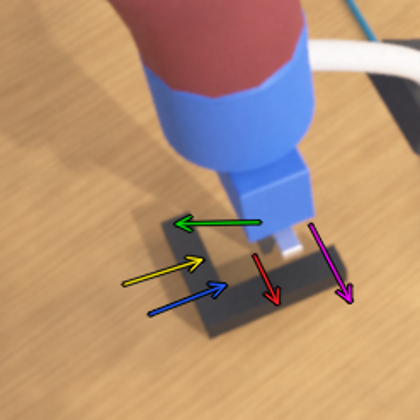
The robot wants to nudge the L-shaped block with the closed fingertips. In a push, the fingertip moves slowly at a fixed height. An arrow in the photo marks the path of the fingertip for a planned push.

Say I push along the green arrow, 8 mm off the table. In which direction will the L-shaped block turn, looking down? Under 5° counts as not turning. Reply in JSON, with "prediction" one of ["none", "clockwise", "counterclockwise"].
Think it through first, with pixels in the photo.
The push goes from (259, 222) to (176, 223).
In the photo, it goes mostly left.
The center of mass is at (240, 279).
The push's line passes above the center of mass.
Pushing left, above the center of mass, turns it counterclockwise.
Answer: {"prediction": "counterclockwise"}
